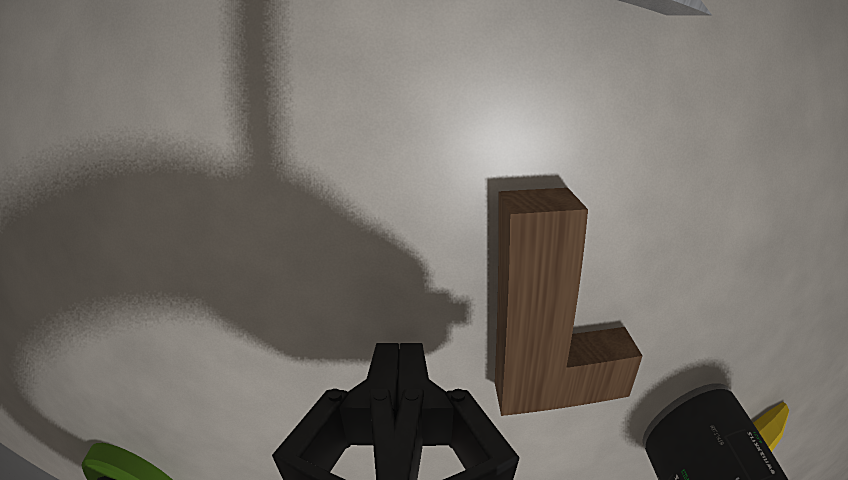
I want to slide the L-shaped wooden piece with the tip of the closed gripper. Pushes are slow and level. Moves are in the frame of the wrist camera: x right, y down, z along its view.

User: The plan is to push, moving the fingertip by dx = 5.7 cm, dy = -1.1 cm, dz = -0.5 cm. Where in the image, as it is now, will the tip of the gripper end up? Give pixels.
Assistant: (545, 336)

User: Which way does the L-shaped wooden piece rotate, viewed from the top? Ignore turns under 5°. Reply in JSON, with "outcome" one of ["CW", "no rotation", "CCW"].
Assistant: {"outcome": "no rotation"}

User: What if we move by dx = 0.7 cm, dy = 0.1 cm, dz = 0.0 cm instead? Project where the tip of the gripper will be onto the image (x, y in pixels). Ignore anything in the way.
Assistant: (417, 366)

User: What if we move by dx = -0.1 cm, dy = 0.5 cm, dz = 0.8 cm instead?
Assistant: (398, 368)

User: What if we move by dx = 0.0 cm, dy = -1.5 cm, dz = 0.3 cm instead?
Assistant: (400, 325)

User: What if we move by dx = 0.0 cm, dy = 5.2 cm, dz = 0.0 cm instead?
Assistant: (402, 473)

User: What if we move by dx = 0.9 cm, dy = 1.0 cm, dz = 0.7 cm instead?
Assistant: (422, 381)
